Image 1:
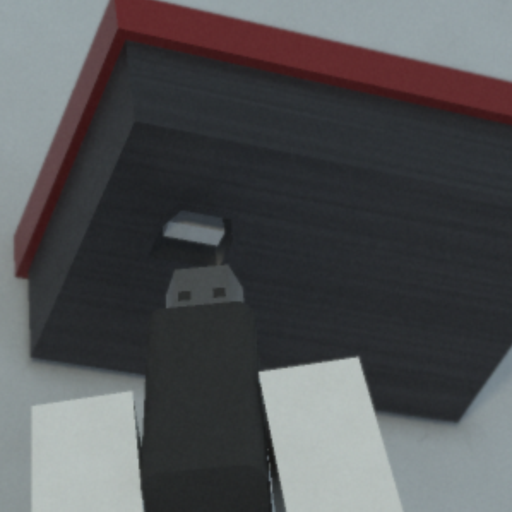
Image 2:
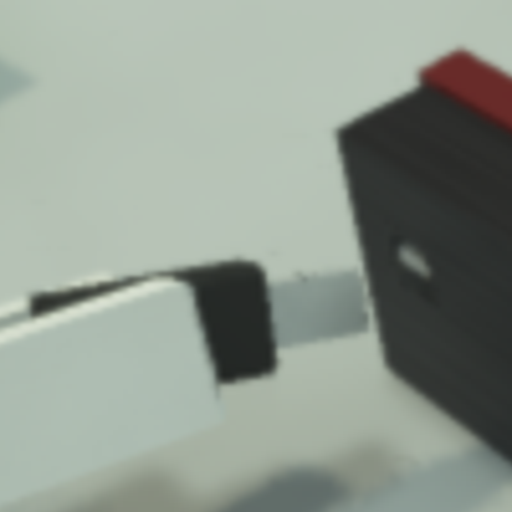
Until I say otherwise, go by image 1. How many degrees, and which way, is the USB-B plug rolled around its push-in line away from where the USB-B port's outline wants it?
26° counterclockwise.

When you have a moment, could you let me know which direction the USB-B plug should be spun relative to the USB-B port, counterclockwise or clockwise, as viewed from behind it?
Clockwise

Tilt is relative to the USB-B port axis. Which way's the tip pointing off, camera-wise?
Away from the camera.

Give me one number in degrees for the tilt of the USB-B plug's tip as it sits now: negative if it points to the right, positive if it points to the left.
-4°

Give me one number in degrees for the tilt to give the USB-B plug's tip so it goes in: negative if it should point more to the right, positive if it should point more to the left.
+4°
